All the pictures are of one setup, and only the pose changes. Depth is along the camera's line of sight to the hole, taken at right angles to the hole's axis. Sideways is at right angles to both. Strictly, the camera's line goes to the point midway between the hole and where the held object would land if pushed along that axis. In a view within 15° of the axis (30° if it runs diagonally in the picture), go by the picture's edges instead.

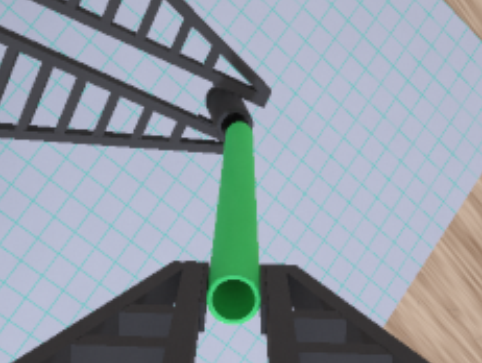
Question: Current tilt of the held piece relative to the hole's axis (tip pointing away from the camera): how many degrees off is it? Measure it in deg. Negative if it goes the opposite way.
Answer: 15
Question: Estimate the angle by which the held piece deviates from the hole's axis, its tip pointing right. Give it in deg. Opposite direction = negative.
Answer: 5
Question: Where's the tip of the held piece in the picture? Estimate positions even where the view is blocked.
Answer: (239, 135)
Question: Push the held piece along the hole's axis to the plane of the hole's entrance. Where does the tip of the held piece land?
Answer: (235, 126)

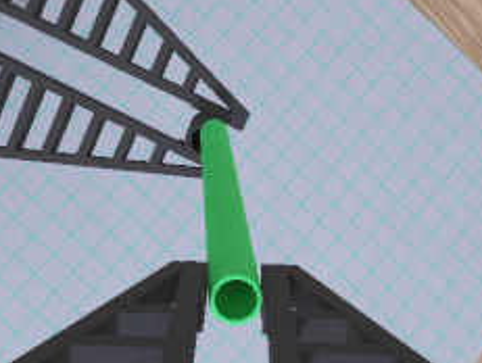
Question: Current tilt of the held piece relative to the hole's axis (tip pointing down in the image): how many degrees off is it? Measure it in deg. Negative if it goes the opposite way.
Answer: 0
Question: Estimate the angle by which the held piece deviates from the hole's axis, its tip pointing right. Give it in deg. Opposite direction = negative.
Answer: -3
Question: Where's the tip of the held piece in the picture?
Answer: (214, 132)
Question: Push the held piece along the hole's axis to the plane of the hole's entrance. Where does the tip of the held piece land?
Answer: (214, 129)

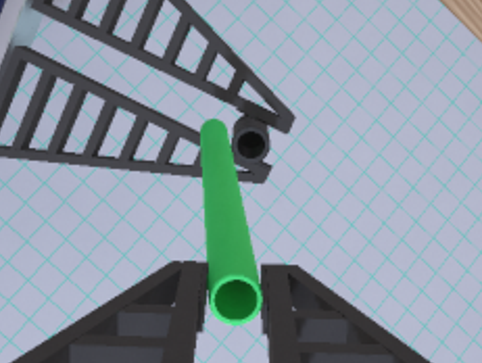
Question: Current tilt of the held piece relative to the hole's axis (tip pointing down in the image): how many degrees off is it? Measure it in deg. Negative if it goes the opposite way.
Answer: 0
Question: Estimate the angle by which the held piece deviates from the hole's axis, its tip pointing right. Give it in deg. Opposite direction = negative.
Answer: -3
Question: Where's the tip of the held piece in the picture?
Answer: (213, 132)
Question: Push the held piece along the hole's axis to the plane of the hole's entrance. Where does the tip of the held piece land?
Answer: (213, 130)
